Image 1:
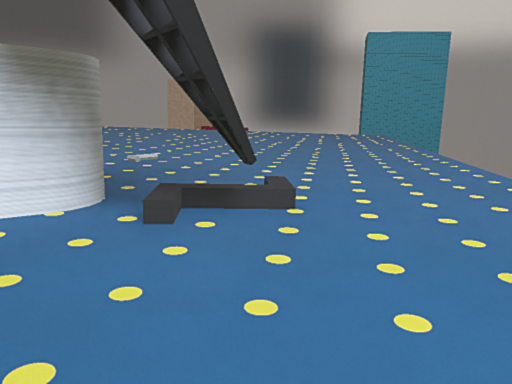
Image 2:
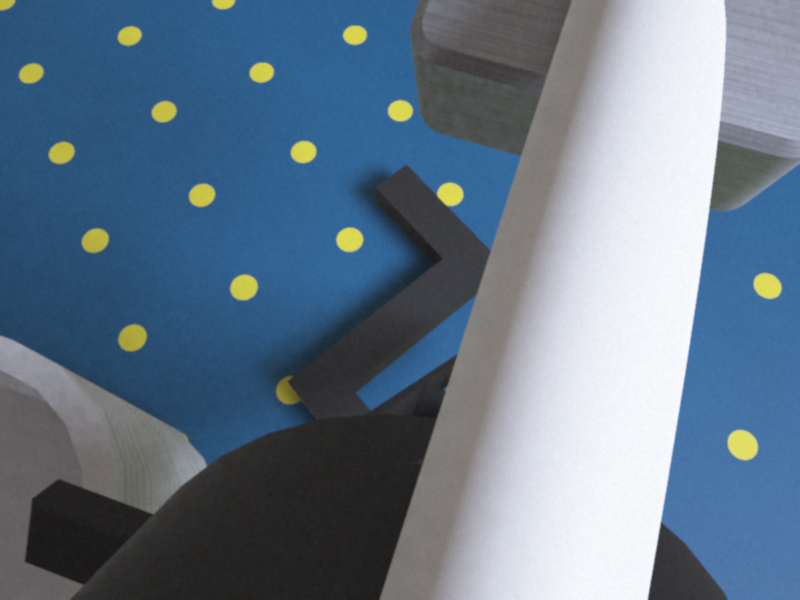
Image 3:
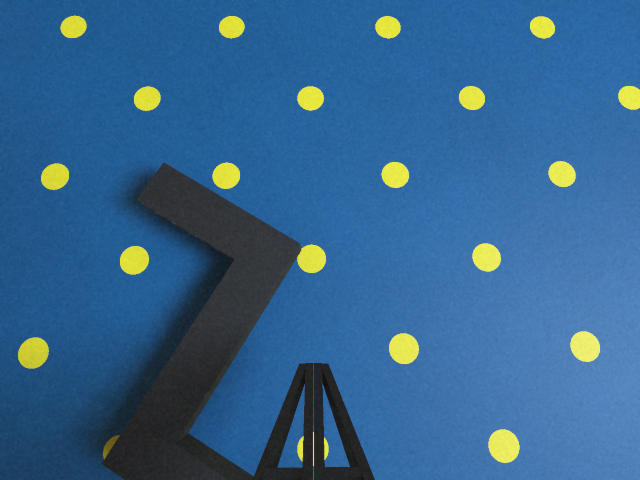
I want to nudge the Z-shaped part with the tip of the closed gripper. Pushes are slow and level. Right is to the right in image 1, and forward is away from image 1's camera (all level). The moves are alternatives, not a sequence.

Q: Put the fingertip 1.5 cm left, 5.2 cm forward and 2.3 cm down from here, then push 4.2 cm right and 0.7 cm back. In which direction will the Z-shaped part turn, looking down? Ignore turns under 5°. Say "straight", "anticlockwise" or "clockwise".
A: clockwise

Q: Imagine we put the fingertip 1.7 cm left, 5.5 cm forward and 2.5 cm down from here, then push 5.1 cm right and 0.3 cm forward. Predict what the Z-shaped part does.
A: It slides, and turns clockwise by about 15° (seen from above).

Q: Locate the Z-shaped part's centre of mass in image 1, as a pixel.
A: (226, 196)

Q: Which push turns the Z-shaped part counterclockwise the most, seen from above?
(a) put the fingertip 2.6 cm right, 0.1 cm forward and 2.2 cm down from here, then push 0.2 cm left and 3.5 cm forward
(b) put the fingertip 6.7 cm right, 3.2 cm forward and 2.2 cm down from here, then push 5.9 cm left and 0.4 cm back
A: (a)
